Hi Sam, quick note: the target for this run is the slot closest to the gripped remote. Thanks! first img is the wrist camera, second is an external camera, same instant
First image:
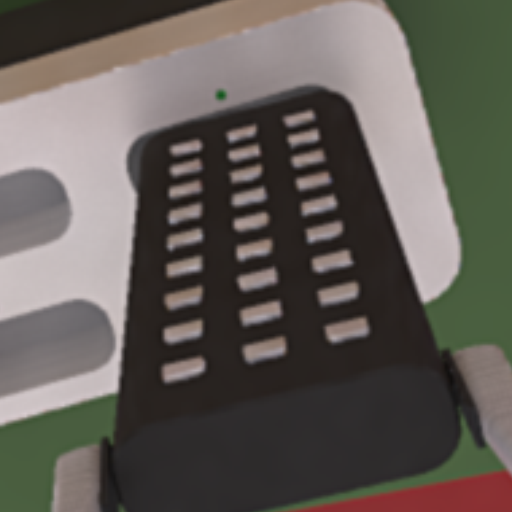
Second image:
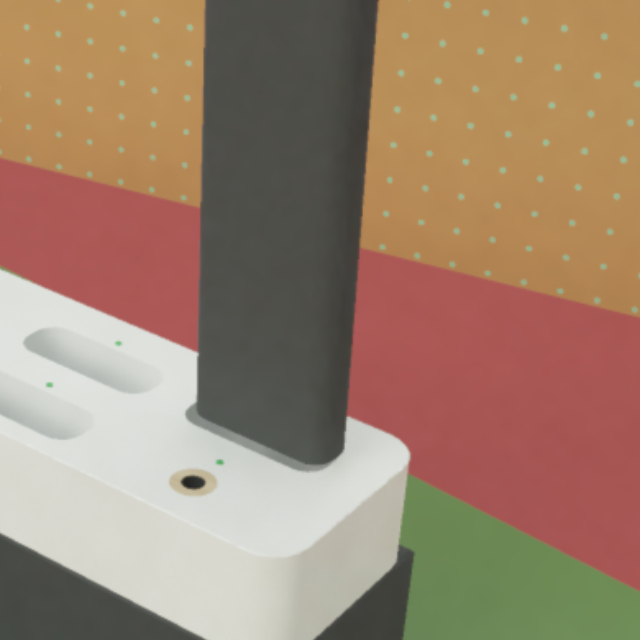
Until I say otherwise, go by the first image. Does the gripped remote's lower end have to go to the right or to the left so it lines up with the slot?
Left
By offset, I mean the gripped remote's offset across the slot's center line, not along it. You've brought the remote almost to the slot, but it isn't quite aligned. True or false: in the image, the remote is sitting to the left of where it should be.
False
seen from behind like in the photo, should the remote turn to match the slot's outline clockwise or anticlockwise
anticlockwise
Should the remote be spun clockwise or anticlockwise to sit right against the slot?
anticlockwise
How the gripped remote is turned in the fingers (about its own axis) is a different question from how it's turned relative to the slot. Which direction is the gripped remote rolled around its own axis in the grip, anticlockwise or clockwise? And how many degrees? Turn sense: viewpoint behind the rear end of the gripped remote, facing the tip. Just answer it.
0°
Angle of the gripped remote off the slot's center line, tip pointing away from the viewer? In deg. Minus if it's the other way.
0
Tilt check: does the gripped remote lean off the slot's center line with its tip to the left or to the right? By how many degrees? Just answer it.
Right, 1°
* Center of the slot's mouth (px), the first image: [237, 147]
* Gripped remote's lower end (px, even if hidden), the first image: [249, 146]
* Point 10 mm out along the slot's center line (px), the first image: [239, 162]
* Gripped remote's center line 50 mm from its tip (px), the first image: [260, 234]
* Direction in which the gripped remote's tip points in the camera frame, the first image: [0.02, -0.30, 0.95]
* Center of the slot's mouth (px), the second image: [260, 433]
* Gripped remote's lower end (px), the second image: [269, 429]
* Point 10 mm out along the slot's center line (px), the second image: [263, 399]
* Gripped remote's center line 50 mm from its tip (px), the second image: [278, 247]
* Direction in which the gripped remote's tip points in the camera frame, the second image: [-0.05, 0.85, 0.52]
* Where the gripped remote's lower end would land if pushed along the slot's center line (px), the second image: [268, 436]
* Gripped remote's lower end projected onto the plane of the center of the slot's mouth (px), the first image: [249, 143]
